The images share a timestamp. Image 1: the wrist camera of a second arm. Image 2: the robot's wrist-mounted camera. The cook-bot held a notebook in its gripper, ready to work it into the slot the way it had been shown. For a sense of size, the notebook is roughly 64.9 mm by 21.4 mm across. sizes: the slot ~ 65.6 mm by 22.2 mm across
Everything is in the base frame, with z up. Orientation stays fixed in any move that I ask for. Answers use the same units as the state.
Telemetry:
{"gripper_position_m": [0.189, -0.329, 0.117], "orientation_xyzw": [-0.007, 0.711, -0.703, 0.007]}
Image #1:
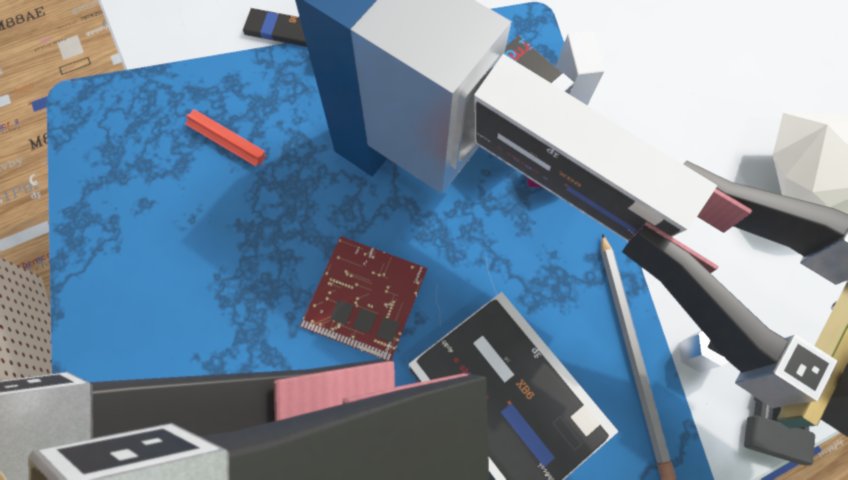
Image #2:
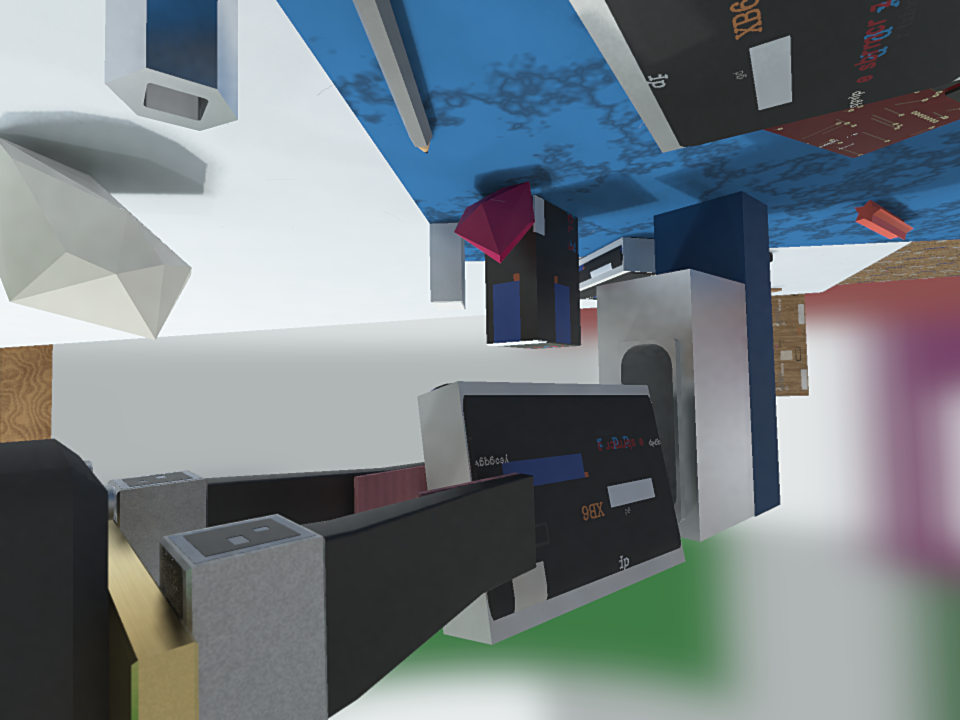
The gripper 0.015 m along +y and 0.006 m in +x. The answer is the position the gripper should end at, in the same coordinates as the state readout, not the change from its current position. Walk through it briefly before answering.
Now at [0.189, -0.329, 0.117]
Move by [0.006, 0.015, 0.000]
x: 0.189 + 0.006 = 0.195
y: -0.329 + 0.015 = -0.314
z: 0.117 + 0.000 = 0.117
Answer: [0.195, -0.314, 0.117]
